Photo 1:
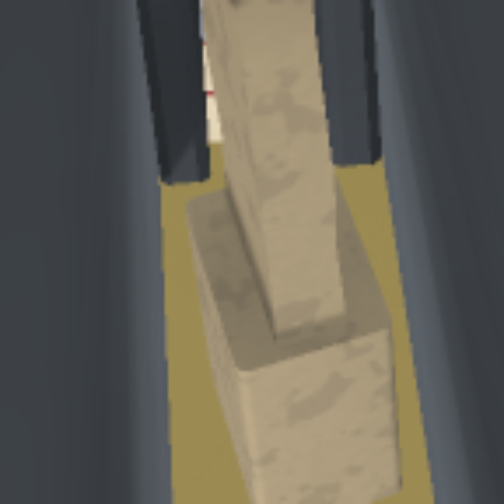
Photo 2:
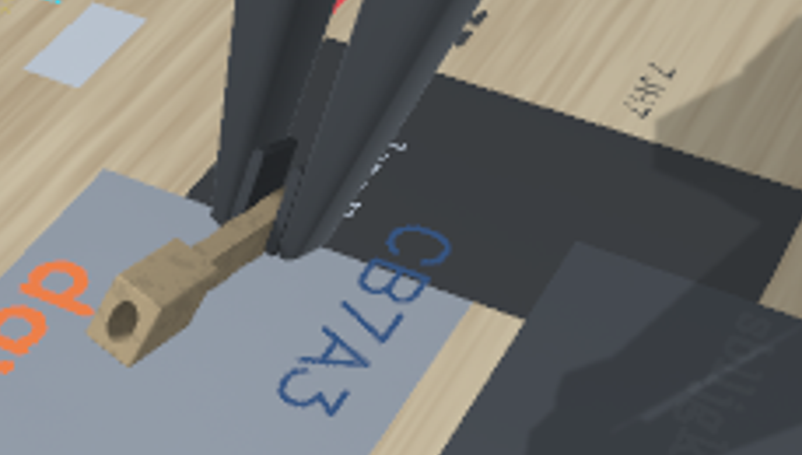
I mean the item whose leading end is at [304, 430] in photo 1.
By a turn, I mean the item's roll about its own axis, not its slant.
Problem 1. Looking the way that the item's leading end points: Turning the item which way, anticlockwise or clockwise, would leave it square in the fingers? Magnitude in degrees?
12 deg clockwise
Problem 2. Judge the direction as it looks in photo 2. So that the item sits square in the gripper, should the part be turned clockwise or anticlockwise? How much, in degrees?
12 deg anticlockwise
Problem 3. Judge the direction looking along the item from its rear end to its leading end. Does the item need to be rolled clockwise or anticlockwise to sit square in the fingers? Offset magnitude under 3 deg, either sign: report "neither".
Clockwise
